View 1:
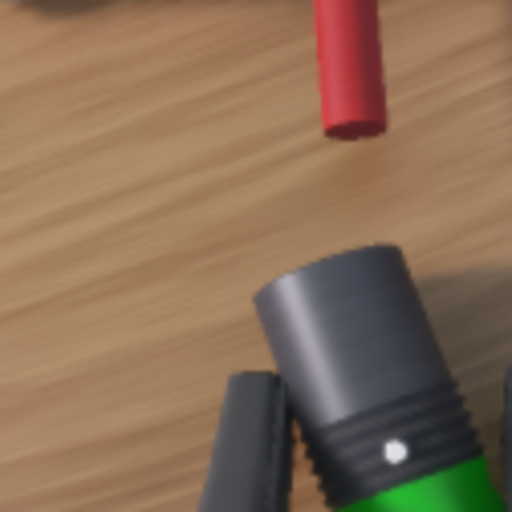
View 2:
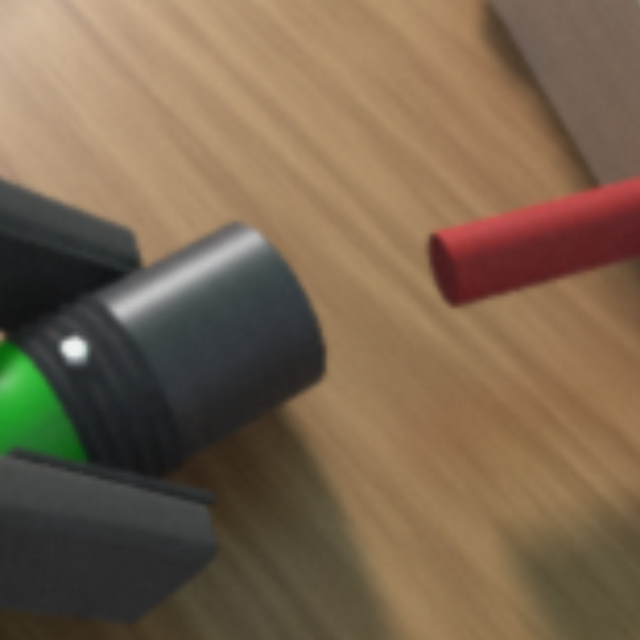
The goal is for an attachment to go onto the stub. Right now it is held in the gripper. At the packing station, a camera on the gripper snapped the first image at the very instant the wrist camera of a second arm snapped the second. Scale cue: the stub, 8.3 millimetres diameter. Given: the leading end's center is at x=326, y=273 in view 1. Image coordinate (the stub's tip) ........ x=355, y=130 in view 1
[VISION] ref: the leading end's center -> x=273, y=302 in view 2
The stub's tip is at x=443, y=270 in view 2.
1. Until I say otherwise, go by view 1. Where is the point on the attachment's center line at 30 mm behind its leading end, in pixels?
x=411, y=494

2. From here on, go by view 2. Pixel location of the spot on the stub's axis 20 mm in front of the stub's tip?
x=265, y=318

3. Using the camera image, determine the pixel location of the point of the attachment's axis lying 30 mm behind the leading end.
x=35, y=435

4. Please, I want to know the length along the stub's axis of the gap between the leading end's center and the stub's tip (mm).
17 mm

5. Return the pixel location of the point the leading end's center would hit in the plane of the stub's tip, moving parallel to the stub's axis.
x=419, y=263

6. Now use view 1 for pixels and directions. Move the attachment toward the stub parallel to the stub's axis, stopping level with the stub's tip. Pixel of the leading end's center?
x=317, y=146

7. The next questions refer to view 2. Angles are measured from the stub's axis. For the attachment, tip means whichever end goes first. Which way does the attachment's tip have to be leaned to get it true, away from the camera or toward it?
Toward

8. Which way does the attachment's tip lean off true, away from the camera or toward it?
Away

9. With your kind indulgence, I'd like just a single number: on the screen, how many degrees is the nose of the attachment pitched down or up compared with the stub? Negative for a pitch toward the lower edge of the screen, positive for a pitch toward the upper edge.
+13°

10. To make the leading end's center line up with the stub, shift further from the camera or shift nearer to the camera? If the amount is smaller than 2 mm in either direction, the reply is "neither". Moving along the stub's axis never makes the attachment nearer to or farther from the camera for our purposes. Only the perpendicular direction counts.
nearer
